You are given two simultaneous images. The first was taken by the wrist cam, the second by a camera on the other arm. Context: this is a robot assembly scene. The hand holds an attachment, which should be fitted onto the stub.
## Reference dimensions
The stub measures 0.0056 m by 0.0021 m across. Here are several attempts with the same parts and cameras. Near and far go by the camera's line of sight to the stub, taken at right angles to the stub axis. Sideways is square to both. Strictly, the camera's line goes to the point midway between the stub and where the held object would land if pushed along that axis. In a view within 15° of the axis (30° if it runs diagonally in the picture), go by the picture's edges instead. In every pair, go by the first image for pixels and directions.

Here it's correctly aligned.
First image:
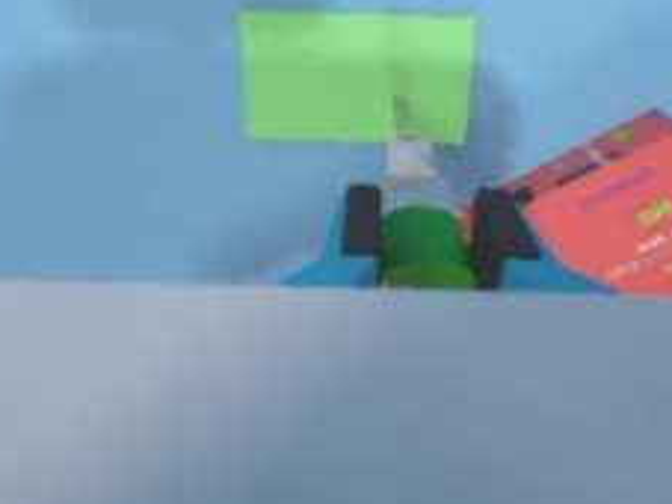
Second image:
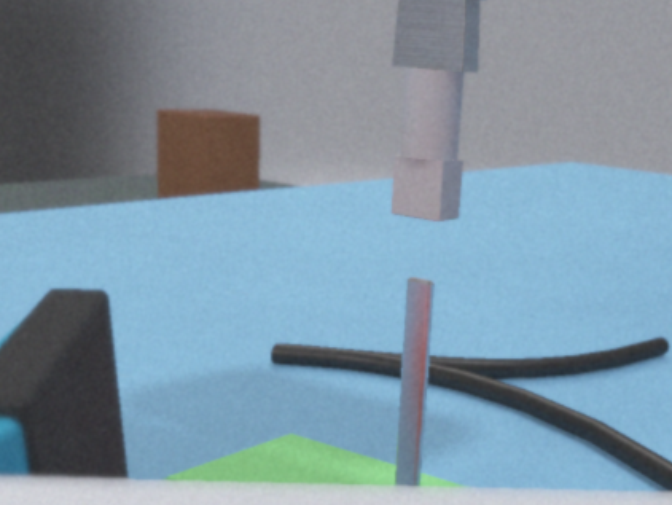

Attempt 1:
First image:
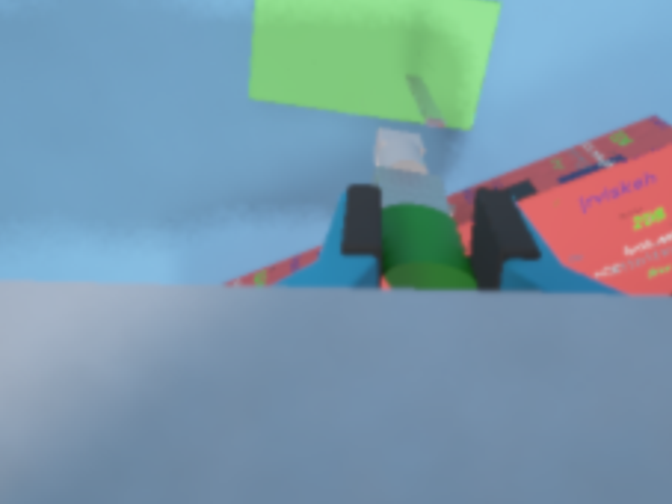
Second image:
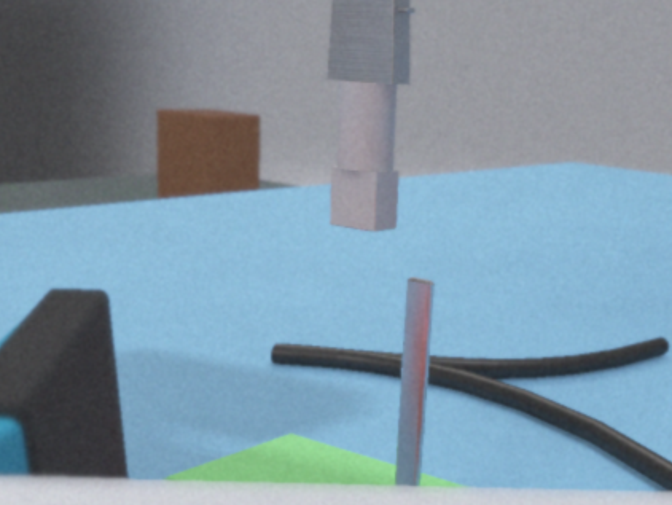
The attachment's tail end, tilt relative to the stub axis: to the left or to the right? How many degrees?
0.9° left

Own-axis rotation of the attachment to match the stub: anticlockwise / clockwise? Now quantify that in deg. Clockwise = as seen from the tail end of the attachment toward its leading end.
1.6° anticlockwise

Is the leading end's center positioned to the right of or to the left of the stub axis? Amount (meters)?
0.011 m left

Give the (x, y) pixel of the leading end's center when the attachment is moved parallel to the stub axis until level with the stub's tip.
[393, 133]

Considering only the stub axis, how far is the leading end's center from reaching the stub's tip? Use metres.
0.008 m

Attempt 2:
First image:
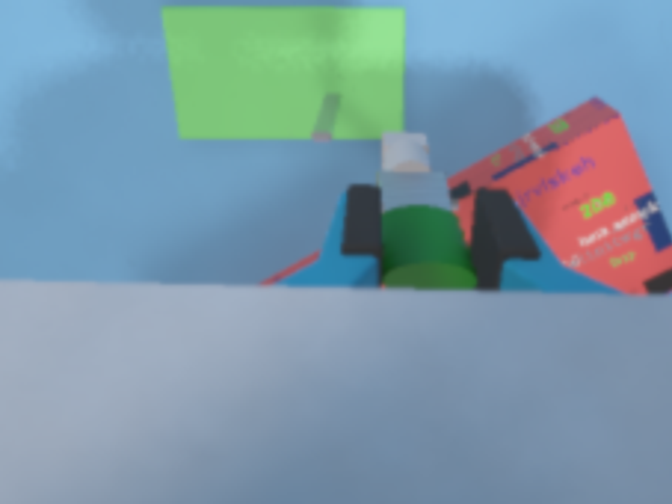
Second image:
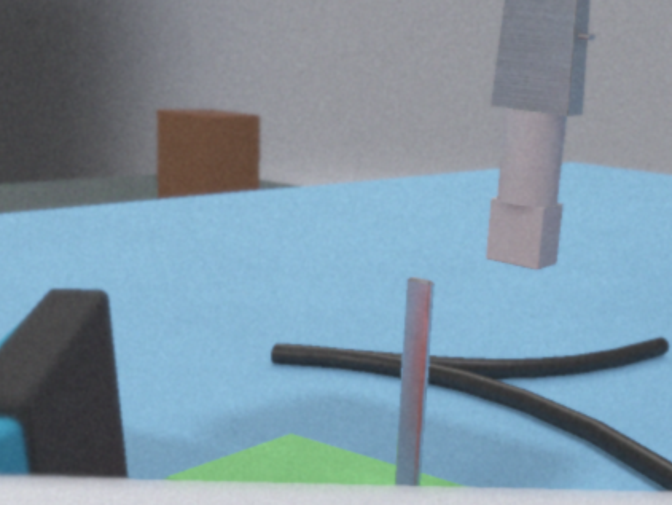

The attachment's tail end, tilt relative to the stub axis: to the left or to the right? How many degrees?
1.6° right

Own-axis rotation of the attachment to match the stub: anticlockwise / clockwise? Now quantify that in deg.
1.5° anticlockwise

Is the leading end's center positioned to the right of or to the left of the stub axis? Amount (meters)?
0.021 m right

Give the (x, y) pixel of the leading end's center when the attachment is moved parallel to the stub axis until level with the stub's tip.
[402, 138]

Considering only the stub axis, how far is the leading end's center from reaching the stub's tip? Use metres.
0.006 m

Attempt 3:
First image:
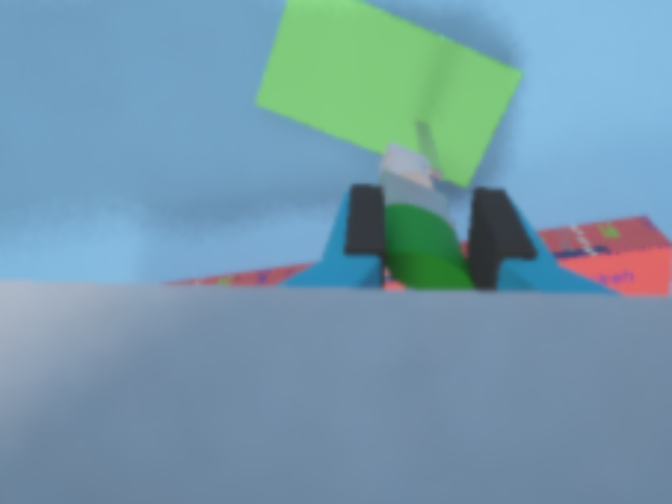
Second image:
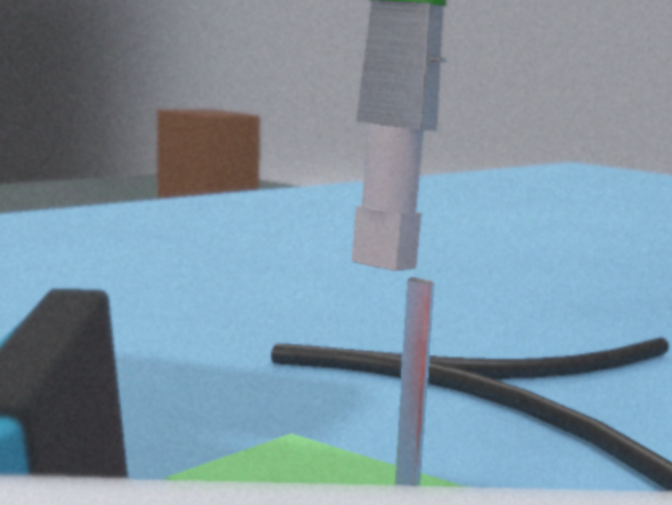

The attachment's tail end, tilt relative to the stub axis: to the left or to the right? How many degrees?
1.9° right

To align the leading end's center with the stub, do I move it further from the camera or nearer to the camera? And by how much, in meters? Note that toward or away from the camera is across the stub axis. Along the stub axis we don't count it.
0.005 m further

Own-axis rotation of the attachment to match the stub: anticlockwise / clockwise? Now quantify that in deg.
1.7° anticlockwise

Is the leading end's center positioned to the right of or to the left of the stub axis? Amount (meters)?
0.007 m left

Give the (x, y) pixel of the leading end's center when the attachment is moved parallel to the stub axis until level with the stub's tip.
[402, 160]

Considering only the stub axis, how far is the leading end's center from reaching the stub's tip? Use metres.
0.001 m
